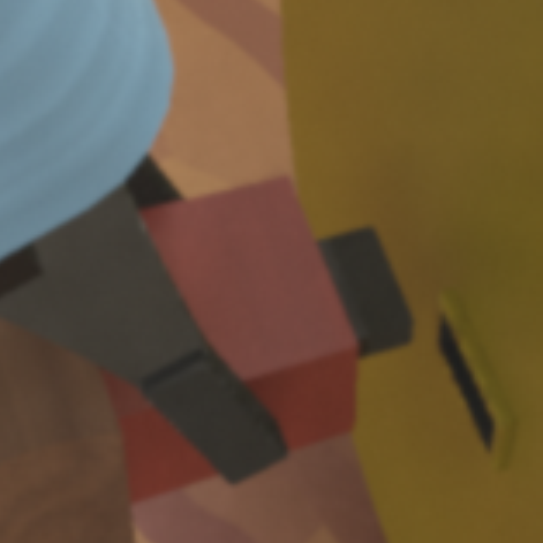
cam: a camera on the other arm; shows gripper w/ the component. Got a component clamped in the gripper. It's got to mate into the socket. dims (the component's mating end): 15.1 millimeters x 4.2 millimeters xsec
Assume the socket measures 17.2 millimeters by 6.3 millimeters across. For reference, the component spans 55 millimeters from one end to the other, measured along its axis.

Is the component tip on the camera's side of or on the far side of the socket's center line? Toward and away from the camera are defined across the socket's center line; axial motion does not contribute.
far side
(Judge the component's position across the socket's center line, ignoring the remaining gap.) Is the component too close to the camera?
No.
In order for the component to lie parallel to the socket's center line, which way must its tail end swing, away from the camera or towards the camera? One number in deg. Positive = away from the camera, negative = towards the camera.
-3
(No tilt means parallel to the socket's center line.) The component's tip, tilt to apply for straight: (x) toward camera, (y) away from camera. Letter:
y
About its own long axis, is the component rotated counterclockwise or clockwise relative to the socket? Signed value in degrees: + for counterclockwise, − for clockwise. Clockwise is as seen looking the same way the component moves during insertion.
-2
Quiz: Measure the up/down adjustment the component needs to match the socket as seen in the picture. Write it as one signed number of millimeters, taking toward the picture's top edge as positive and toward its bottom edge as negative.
-13.4 mm
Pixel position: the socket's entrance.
(465, 382)
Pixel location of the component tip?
(393, 283)
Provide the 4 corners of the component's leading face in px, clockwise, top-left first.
(374, 227), (414, 320), (412, 340), (373, 247)
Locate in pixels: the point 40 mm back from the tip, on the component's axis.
(74, 374)
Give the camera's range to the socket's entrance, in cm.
27.3 cm
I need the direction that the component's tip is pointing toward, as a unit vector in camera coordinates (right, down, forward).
[0.95, -0.29, 0.08]
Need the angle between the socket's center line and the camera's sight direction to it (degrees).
73°
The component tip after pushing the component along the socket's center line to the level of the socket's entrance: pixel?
(419, 276)
